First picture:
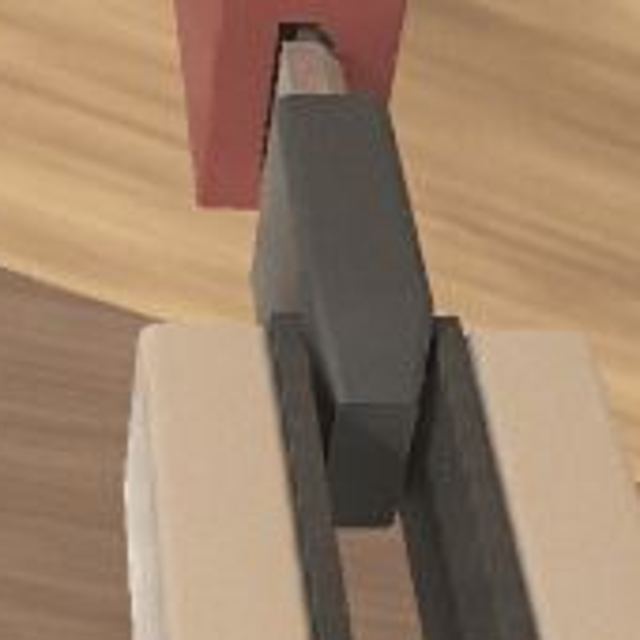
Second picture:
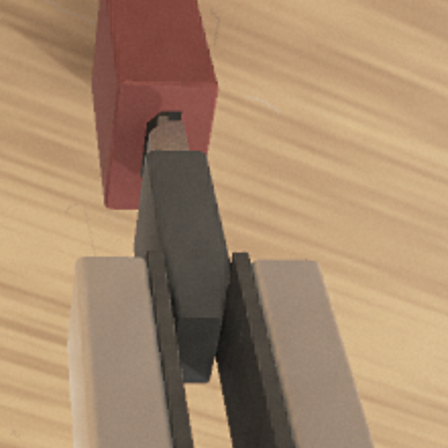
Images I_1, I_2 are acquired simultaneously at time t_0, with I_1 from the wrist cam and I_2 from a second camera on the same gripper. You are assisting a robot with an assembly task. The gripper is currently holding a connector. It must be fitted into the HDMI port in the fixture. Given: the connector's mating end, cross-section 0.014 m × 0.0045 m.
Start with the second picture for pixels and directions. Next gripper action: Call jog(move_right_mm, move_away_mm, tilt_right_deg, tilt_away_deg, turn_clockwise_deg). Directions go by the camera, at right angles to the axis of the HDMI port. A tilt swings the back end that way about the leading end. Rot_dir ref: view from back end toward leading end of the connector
jog(0.0, 0.0, 0, 0, 0)
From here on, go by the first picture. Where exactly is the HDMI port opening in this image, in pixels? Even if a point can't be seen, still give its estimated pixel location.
(300, 97)
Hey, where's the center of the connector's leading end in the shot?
(302, 113)
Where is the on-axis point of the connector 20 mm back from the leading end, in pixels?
(335, 294)
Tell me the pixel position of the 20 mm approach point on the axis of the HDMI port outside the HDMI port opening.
(331, 275)
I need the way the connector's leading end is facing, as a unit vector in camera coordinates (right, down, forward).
[-0.01, -0.61, 0.79]
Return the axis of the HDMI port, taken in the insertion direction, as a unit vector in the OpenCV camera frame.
[-0.01, -0.62, 0.79]
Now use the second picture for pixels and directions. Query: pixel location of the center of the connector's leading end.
(161, 159)
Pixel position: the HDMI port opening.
(159, 150)
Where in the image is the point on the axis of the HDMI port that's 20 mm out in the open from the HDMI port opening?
(176, 246)
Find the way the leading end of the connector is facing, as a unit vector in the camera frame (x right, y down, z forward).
[-0.01, -0.62, 0.79]
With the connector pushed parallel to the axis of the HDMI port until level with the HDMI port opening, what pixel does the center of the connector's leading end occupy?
(159, 150)
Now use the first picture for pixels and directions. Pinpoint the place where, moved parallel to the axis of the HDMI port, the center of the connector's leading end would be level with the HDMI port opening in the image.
(299, 97)
